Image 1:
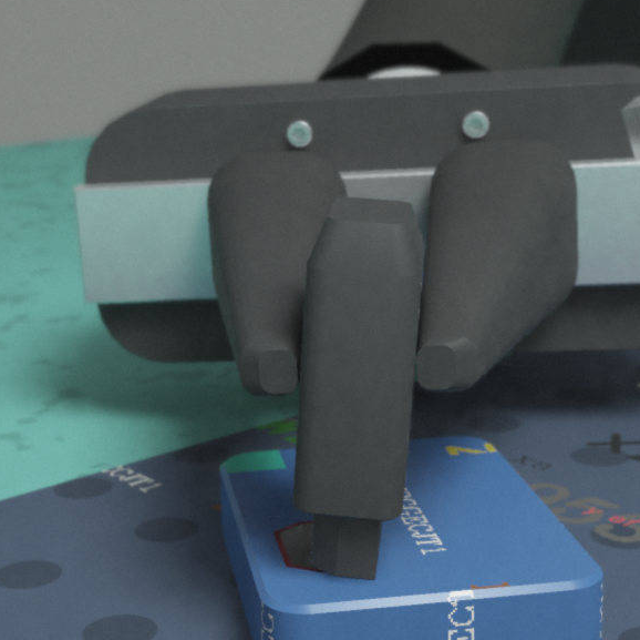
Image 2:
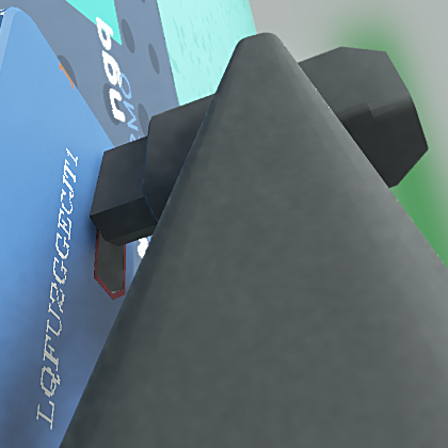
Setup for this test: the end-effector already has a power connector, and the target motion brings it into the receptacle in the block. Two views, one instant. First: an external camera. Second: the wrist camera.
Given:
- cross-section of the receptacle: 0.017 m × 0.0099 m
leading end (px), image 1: [346, 553]
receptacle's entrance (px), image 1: [318, 545]
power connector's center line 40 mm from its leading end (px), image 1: [365, 280]
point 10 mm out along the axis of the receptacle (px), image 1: [316, 480]
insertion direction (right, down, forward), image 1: [0.04, 0.97, 0.24]
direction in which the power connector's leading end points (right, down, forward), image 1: [-0.05, 0.96, 0.27]
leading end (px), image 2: [108, 202]
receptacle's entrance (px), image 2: [111, 240]
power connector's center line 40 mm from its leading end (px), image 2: [343, 119]
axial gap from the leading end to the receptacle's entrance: 0.6 mm
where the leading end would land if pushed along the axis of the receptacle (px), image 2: [105, 203]
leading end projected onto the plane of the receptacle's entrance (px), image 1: [346, 557]
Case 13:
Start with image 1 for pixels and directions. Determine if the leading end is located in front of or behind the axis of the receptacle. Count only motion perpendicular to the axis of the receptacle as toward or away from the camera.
in front
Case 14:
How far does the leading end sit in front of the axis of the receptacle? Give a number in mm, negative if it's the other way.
4.4
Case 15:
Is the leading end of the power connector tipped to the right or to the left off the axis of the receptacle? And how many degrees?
left, 5°
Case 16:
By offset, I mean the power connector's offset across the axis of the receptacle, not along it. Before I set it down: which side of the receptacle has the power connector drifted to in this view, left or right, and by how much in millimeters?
Right, 4.0 millimeters
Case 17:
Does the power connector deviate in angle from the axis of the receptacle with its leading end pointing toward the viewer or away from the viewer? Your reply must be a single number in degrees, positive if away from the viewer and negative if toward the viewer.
1
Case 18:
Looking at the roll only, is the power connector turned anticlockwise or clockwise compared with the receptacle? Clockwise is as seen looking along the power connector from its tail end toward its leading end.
clockwise
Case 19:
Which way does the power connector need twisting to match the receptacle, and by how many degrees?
Counterclockwise, 15°
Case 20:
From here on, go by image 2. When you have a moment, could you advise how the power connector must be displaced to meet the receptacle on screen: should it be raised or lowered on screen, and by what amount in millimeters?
Lowered, 5.9 mm
